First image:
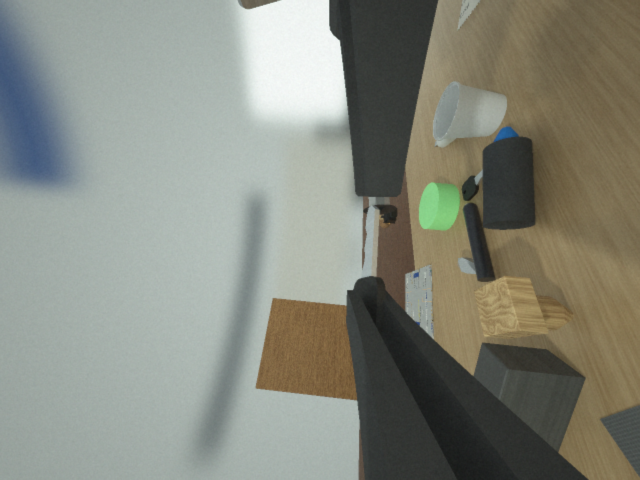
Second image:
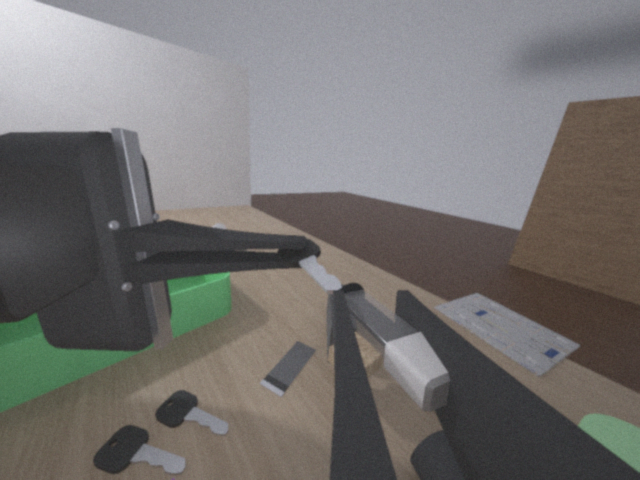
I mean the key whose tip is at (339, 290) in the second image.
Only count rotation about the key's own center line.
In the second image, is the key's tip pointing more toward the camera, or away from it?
Toward
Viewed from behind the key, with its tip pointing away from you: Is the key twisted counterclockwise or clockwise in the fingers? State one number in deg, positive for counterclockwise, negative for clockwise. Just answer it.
-15
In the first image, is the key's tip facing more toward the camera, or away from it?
Away
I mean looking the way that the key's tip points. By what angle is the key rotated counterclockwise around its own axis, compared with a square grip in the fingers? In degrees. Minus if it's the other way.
-15
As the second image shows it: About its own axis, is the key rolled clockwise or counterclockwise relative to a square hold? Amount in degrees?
Counterclockwise, 15 deg
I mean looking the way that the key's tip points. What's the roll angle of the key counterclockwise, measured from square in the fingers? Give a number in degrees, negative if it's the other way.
-15
